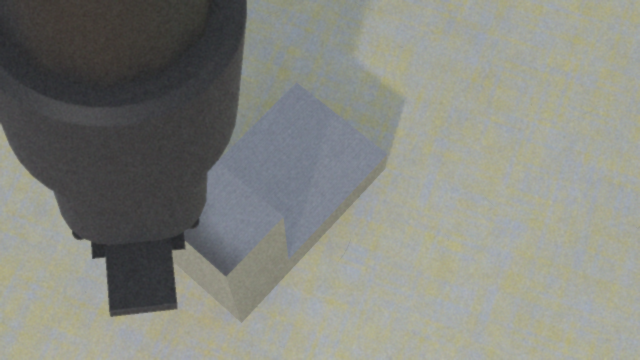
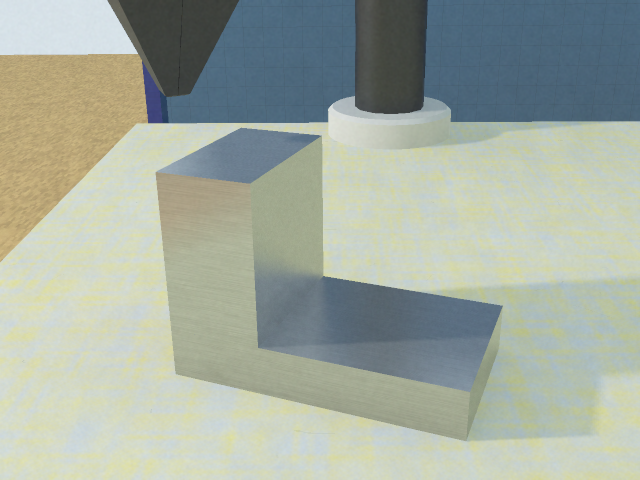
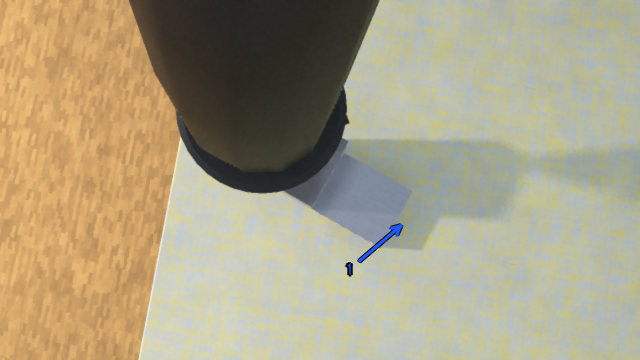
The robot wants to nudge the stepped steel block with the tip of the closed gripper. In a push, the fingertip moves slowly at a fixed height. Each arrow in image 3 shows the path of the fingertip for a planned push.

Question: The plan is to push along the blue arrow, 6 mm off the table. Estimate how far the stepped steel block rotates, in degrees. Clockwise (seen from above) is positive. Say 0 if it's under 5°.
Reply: -21
